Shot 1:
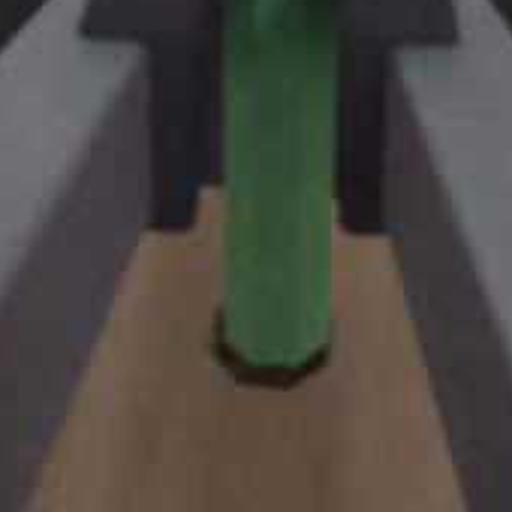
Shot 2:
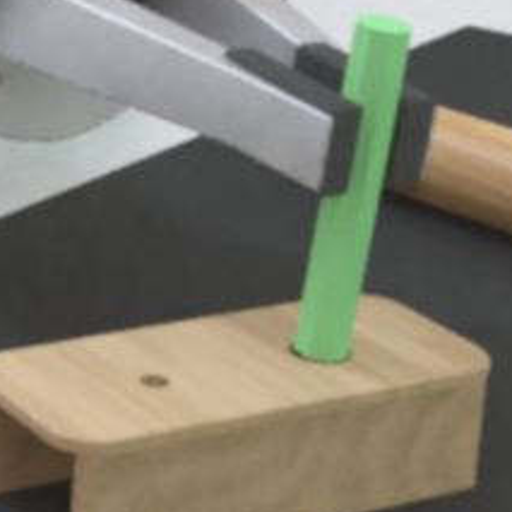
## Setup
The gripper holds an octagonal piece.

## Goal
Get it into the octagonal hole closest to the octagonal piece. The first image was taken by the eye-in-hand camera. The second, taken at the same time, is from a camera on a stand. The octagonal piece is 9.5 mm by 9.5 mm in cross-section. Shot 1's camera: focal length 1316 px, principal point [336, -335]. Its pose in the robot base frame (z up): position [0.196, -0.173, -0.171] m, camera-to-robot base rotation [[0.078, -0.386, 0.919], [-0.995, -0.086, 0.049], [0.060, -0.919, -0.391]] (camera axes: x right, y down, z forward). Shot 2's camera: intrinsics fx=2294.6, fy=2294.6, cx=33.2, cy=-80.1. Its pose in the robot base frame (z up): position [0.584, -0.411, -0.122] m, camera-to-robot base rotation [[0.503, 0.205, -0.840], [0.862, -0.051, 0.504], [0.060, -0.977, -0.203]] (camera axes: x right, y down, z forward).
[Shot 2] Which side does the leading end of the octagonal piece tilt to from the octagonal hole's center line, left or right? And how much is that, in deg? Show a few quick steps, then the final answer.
Leading end at [320, 348]
50 mm back along its center line: [372, 84]
If it were straight, that would be at [345, 76]
The difference has a component of 27.5 px right
At about 5.88 px/mm, that's 27.5 / 5.88 = 4.7 mm
Its back end leans asin(4.7 / 50) = 5° that way, so its leading end points left
Answer: 5° left
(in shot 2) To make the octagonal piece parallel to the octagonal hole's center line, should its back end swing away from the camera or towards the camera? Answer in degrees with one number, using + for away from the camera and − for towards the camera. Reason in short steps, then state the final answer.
Leading end at [320, 348]
50 mm back along its center line: [372, 84]
If it were straight, that would be at [345, 76]
The difference has a component of 3.4 px towards the camera
At about 1.51 px/mm, that's 3.4 / 1.51 = 2.3 mm
Its back end leans asin(2.3 / 50) = 3° that way, so its leading end points away from the camera
Answer: 3
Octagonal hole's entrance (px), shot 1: [271, 333]
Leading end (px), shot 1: [277, 323]
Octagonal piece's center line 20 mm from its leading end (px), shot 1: [279, 141]
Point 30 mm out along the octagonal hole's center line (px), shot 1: [285, 76]
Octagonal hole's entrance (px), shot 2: [320, 350]
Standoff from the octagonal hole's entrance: 0.7 mm
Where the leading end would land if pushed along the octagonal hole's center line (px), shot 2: [320, 352]
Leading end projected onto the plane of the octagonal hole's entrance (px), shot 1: [277, 329]
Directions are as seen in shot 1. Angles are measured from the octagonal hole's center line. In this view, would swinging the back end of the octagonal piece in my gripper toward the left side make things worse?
Yes
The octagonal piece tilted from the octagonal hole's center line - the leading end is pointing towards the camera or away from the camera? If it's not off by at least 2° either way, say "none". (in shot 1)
Towards
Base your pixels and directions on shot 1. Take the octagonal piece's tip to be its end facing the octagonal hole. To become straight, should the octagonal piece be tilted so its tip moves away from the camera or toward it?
It should be tilted so its tip moves away from the camera.
